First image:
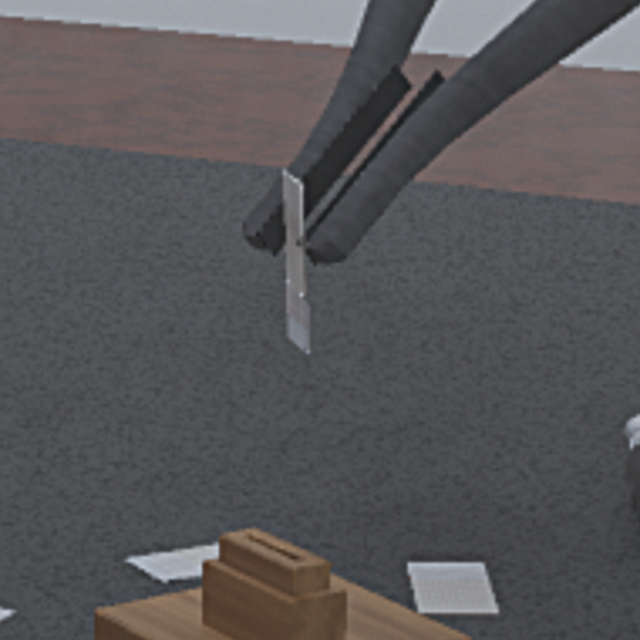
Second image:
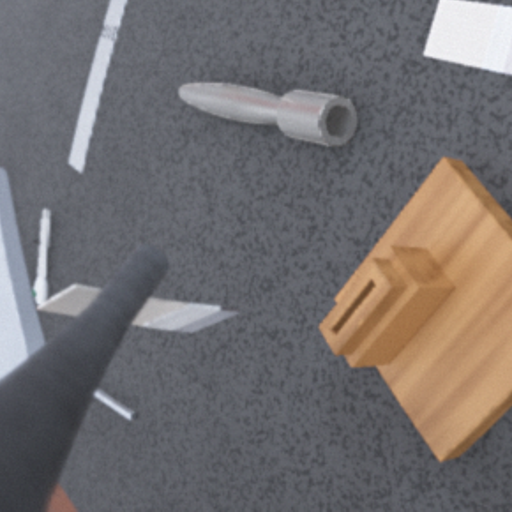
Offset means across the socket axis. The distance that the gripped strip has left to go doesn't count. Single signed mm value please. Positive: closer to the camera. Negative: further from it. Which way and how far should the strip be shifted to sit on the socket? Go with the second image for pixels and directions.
-3.5
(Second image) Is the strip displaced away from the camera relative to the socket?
No
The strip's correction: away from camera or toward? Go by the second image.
Away from the camera.
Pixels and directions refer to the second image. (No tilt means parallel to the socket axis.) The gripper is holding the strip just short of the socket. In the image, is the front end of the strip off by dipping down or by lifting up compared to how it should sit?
down
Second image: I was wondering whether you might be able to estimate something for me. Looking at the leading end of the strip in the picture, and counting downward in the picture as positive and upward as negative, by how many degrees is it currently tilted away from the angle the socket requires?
+3°
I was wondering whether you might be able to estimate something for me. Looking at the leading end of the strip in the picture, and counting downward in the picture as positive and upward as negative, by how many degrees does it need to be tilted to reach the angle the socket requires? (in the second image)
-3°
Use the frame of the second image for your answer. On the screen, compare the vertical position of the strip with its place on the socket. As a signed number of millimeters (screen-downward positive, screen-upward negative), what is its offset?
+3.1 mm
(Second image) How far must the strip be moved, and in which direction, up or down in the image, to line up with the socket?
3.1 mm up
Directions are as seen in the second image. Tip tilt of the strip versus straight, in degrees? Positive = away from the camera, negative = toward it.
+2°
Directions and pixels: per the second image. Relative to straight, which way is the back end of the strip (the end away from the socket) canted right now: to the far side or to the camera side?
Camera side
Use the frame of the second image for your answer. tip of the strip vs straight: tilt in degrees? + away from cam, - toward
+2°
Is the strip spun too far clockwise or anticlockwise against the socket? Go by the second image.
clockwise
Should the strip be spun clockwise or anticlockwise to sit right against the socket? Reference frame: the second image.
anticlockwise
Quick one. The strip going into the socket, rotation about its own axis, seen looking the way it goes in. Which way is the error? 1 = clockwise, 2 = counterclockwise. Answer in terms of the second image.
1
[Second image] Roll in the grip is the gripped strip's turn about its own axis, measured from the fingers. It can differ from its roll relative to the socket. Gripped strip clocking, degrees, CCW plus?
-24°
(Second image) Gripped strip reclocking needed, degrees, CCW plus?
+24°
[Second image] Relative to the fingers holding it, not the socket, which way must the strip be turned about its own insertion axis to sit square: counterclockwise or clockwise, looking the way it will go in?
Counterclockwise
